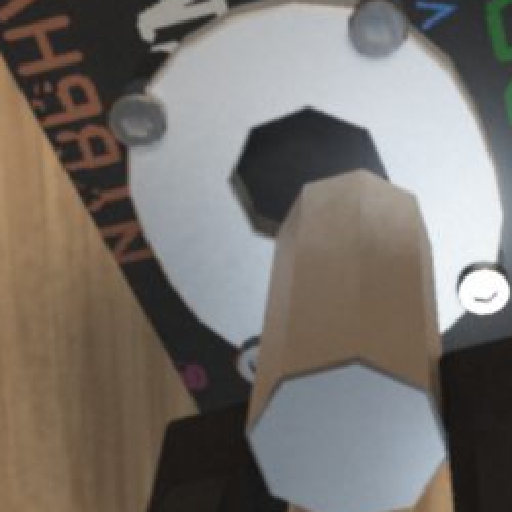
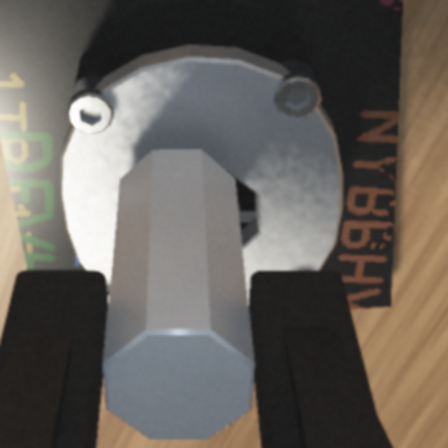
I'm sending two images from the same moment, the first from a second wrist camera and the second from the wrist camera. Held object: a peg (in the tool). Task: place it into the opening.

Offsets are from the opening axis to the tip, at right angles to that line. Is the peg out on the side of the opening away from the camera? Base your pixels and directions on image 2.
No
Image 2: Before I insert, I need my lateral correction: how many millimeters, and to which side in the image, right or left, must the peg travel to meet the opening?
2.9 mm, right
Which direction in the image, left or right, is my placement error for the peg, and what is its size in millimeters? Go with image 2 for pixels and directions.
Left, 2.9 mm
